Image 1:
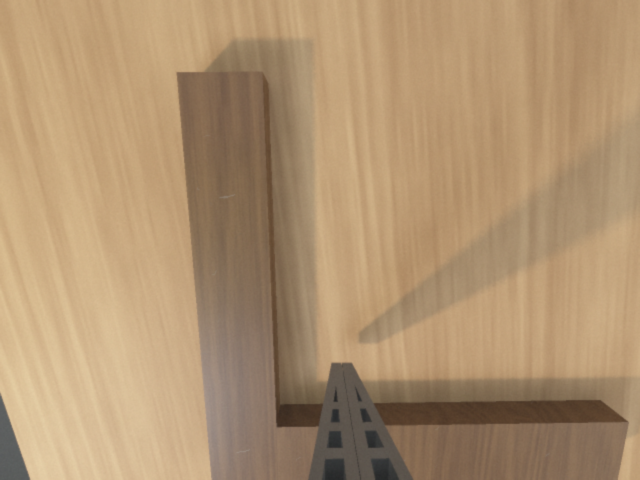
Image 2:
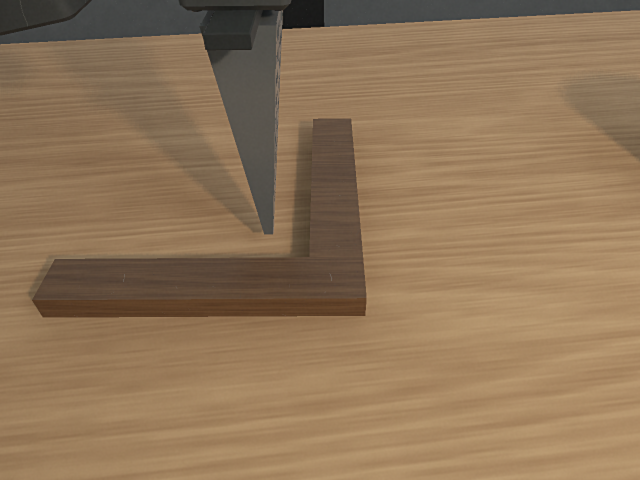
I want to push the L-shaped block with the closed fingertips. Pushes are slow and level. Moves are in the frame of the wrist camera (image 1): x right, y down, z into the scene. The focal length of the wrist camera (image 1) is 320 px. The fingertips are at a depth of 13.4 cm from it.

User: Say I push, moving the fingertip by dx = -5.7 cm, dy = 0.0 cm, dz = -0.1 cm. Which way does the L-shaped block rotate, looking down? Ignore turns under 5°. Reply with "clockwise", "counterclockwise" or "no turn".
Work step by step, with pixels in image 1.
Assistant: The push goes from (341, 368) to (204, 368).
In image 1, it goes mostly left.
The center of mass is at (340, 369).
The push's line passes through the center of mass.
Pushing left, through the center of mass, slides it with almost no turn.
Answer: no turn

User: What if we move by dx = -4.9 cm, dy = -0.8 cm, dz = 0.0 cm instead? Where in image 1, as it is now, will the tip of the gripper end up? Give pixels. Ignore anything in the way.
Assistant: (223, 348)
